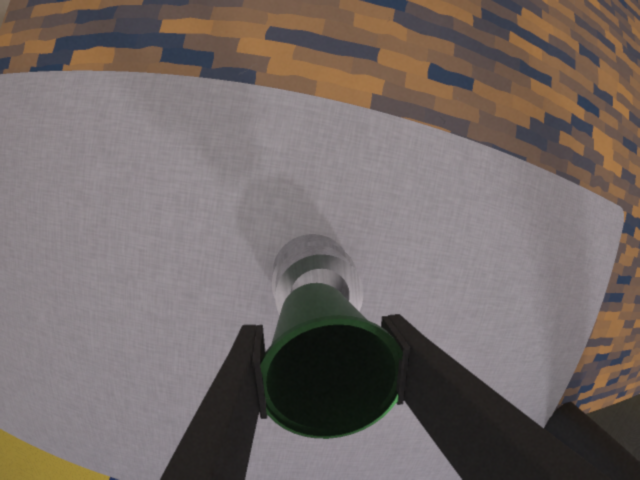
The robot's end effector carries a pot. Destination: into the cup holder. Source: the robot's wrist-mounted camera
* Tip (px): (315, 314)
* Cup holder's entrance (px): (320, 297)
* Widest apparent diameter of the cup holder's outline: 60 px
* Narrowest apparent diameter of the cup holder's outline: 55 px
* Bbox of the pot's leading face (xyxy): [280, 282, 348, 344]
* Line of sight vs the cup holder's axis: 23°
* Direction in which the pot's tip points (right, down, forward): [-0.12, -0.20, 0.97]
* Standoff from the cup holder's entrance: 29.2 mm
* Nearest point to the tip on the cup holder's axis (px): (328, 324)
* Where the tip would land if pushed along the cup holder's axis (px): (308, 289)
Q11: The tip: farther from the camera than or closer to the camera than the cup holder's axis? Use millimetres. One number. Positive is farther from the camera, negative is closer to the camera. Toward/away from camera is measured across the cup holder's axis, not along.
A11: -5.8
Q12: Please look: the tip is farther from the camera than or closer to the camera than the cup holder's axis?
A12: Closer
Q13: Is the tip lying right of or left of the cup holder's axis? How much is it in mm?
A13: Left, 4.1 mm
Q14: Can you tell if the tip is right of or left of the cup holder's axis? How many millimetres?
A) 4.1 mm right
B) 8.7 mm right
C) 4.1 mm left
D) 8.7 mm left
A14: C
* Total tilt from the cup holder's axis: 0°
